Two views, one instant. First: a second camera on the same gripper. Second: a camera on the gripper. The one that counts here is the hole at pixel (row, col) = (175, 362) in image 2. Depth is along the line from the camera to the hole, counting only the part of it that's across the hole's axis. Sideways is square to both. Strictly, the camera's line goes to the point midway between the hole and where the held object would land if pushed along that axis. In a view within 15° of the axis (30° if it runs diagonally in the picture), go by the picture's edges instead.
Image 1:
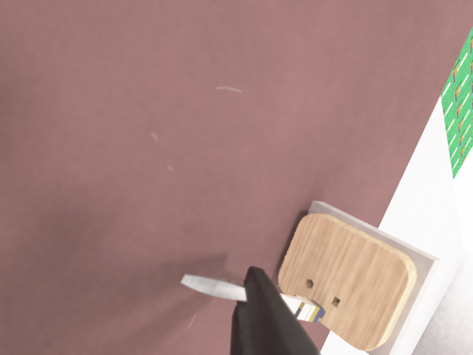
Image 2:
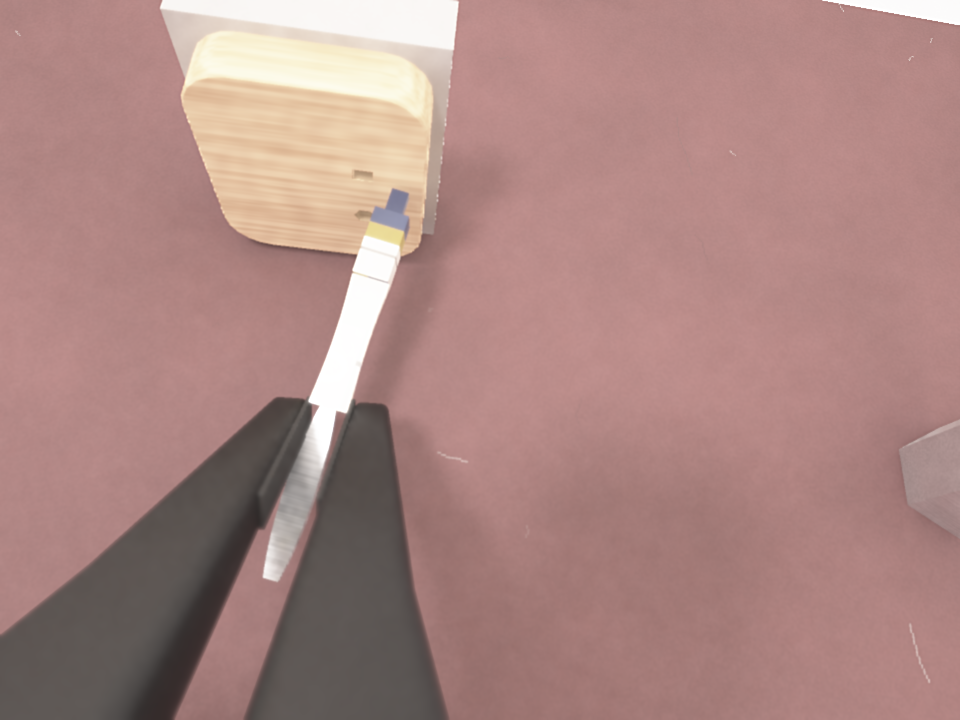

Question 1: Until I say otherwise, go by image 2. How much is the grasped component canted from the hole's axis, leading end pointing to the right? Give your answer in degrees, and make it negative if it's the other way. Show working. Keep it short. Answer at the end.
Leading end at (400, 192)
50 mm back along its center line: (320, 431)
If it were straight, that would be at (368, 431)
The difference has a component of 47.0 px to the left
At about 5.61 px/mm, that's 47.0 / 5.61 = 8.4 mm
Its tail end leans asin(8.4 / 50) = 10° that way, so its leading end points to the right
Answer: 10
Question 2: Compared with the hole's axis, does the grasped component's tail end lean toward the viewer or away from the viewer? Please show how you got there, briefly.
If it were straight, the grasped component would be seen about 55° from end-on
It's seen about 69° from end-on
Its tail end leans 69 - 55 = 14° away from the viewer, so its leading end points toward the viewer
Answer: Away
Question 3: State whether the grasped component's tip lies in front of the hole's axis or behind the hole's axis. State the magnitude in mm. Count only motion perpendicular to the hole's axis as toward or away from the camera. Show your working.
Image 2: leading end at (400, 192), hole at (362, 175)
Image 1: leading end at (322, 313), hole at (335, 302)
Let g be the gap along the axis, d the offset away from image 2's camera, and s the offset to the right in image 2
s ≈ 7.9 mm
In image 2 it looks 1.8 mm out along the axis: 0.81 g + 0.59 d - 0.02 s = 1.8
In image 1 it looks 2.7 mm across the axis (down is positive): -0.82 d + 0.58 s = 2.7
Solving: g = 0.7 mm, d = 2.3 mm
Answer: Behind, 2.3 mm
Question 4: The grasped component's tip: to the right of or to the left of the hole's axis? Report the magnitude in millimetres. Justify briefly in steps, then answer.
Leading end at (400, 192), hole at (362, 175)
Gap along the axis ≈ 0.8 mm
Pushed straight in, it lands at (401, 189)
Its miss has a component of 40.3 px to the right
Scale that way ≈ 5.09 px/mm
Offset = 40.3 / 5.09 = 7.9 mm
Answer: Right, 7.9 mm
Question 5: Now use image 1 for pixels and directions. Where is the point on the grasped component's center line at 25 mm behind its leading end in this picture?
(287, 304)
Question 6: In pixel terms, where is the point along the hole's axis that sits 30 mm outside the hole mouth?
(299, 313)
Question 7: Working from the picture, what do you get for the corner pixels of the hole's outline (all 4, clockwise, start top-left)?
(334, 295), (340, 300), (336, 308), (330, 303)
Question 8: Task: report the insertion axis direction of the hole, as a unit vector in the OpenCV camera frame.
[0.66, 0.13, 0.74]
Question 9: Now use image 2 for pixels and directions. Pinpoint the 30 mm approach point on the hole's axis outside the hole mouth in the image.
(340, 311)
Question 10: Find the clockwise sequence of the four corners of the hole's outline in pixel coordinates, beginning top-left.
(352, 169), (372, 172), (373, 181), (352, 179)
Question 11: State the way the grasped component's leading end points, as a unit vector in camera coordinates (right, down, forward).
[0.28, -0.94, 0.19]
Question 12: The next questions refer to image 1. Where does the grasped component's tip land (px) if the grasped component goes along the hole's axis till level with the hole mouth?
(322, 312)
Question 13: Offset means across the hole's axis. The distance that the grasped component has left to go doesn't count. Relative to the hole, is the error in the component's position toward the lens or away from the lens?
Away from the lens
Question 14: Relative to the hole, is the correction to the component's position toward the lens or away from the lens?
Toward the lens
